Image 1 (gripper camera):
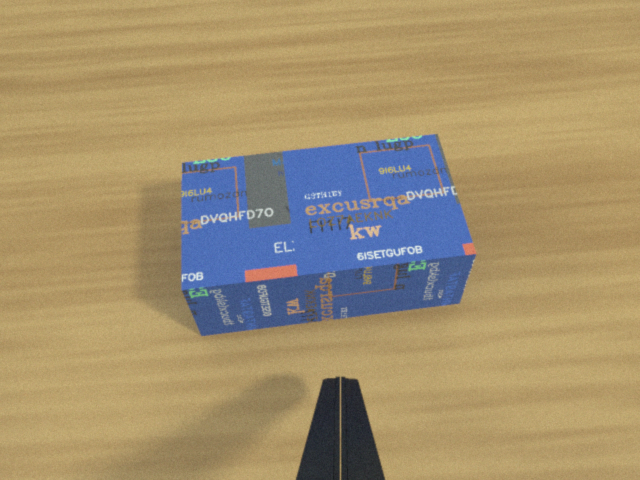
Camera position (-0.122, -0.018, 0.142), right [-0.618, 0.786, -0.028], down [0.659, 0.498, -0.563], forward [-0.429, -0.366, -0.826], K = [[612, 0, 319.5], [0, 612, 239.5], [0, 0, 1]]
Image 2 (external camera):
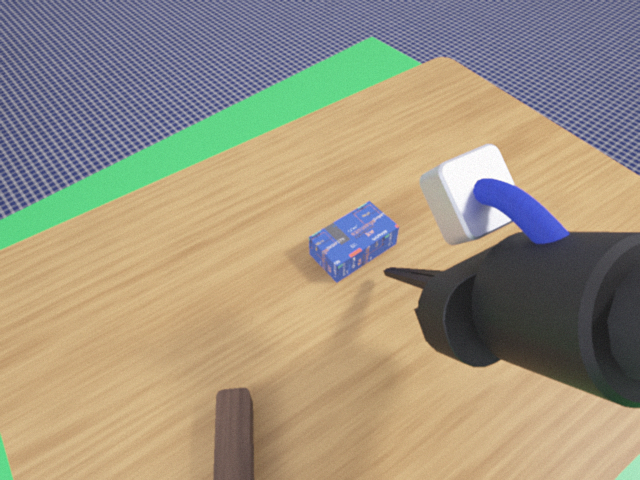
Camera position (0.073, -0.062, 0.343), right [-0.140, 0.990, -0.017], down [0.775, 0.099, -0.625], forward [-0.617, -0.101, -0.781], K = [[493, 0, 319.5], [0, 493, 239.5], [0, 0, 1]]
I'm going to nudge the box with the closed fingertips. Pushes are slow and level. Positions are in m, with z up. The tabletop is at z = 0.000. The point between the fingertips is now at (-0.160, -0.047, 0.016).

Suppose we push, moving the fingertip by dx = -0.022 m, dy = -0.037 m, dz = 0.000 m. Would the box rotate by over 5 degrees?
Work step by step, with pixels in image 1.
The push goes from (340, 386) to (275, 235).
In image 1, it goes mostly up.
The center of mass is at (321, 233). Projected to the push's height, it's at (321, 225).
The push's line passes left of the center of mass.
Pushing up, left of the center of mass, turns it clockwise.
Answer: Yes.
